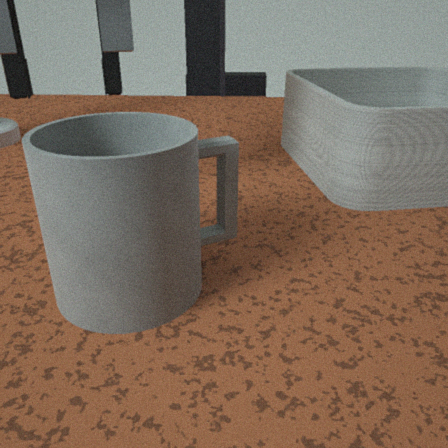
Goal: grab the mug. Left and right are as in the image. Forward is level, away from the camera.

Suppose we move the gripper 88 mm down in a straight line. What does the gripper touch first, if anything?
Nothing
